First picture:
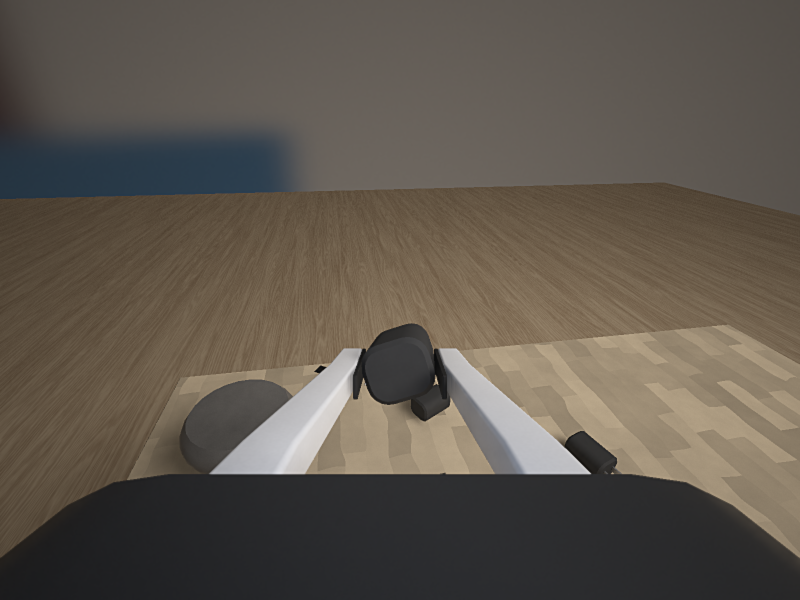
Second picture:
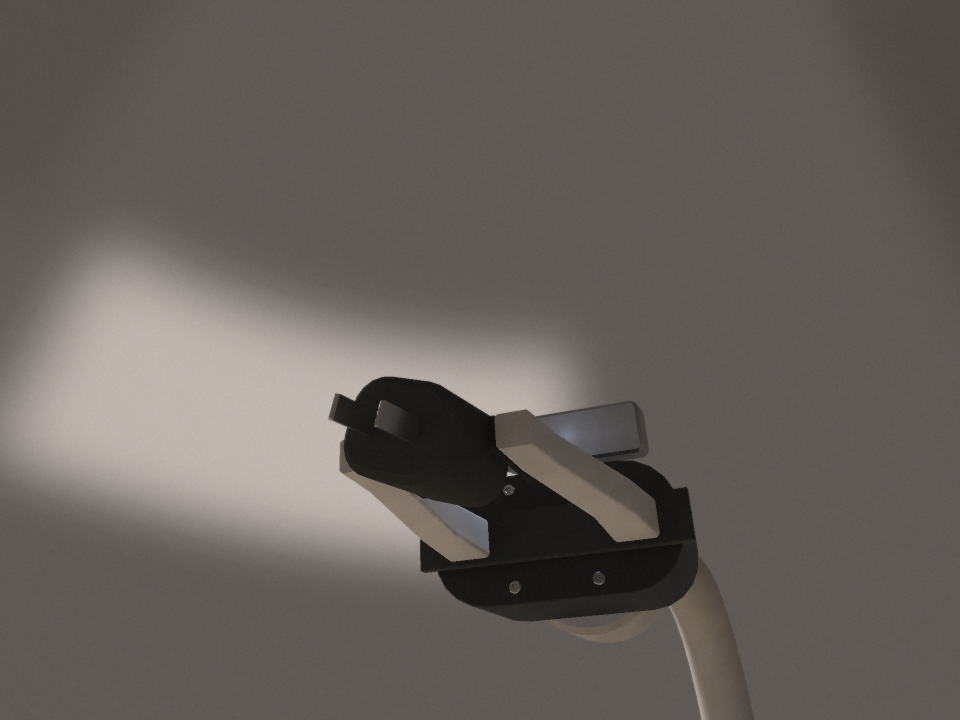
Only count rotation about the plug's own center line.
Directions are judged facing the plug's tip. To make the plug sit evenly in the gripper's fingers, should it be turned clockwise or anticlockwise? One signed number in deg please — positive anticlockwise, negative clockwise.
18
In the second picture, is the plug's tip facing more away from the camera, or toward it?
Toward
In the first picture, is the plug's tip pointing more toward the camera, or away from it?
Away
